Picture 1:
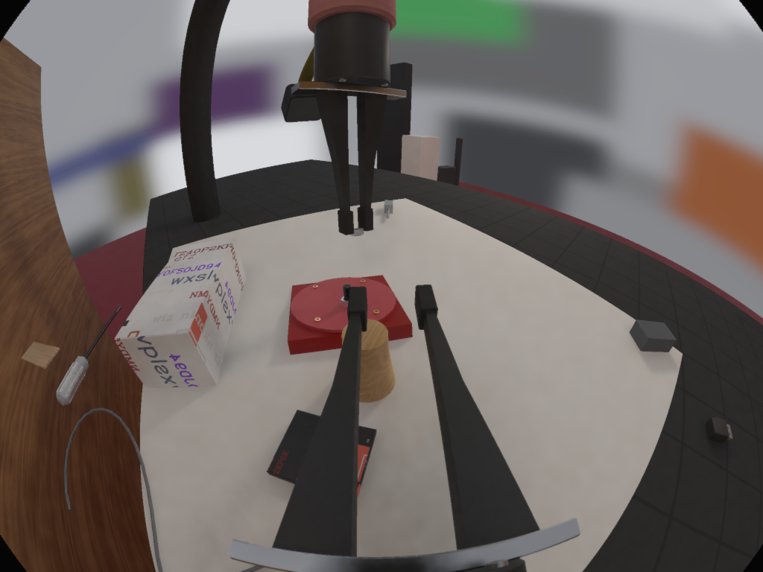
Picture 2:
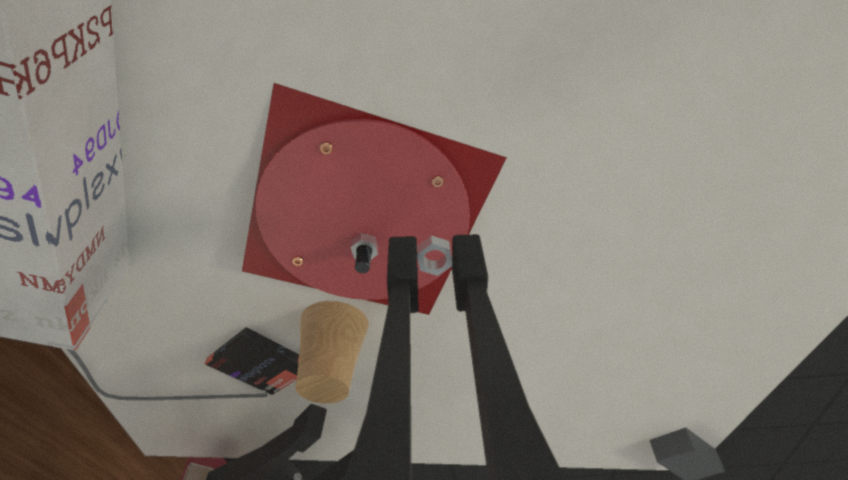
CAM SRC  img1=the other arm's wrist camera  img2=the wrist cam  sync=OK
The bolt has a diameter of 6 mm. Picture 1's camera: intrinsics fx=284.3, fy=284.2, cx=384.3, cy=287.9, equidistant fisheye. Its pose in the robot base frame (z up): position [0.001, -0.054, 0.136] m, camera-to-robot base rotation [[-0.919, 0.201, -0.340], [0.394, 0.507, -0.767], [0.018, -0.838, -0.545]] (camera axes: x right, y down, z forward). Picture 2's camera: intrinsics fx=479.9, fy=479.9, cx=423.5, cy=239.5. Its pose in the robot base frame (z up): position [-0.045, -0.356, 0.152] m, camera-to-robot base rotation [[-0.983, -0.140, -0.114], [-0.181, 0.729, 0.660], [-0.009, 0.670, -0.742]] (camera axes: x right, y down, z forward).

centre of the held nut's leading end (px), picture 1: (357, 235)
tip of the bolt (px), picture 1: (346, 285)
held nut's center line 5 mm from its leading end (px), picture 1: (356, 229)
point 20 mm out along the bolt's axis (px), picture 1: (345, 260)
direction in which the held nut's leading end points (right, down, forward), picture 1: [0.08, 0.93, 0.36]
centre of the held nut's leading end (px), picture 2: (434, 251)
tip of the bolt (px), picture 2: (362, 268)
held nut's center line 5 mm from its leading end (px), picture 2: (434, 259)
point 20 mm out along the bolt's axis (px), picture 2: (357, 304)
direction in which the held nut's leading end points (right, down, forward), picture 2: [-0.02, -0.49, 0.87]
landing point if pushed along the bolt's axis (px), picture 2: (430, 203)
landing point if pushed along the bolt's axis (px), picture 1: (358, 266)

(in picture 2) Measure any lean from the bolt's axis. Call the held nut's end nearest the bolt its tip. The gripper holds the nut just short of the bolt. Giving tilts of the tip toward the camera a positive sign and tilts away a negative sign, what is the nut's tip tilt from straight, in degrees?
-7°

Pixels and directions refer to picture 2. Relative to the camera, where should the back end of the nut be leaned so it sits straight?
Away from the camera

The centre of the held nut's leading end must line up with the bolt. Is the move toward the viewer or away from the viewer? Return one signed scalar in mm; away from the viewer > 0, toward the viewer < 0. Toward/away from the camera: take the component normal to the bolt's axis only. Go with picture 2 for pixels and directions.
30.0

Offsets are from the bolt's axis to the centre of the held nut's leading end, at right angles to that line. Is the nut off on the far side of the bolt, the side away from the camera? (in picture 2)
No

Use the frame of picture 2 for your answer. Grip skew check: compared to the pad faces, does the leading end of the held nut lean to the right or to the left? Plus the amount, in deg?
0°
